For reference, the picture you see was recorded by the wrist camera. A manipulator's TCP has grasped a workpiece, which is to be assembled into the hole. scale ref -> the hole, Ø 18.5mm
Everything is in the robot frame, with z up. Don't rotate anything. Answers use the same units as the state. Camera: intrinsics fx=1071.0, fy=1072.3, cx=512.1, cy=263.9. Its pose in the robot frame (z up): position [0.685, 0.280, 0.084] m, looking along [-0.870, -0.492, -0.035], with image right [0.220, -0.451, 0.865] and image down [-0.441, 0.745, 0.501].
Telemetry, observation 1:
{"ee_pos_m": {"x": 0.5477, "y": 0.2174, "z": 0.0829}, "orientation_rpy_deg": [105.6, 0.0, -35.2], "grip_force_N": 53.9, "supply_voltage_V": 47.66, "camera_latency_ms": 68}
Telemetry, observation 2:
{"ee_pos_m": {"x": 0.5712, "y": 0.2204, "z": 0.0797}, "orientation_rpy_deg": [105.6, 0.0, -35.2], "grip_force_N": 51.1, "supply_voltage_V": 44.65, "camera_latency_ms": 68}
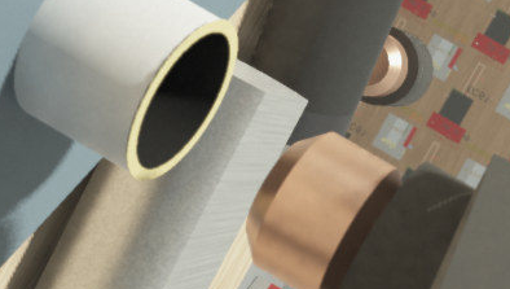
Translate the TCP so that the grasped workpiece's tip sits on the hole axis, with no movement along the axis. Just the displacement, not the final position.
{"x": 0.0016, "y": -0.0030, "z": 0.0000}

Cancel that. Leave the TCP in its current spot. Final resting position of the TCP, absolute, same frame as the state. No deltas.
{"x": 0.5712, "y": 0.2204, "z": 0.0797}
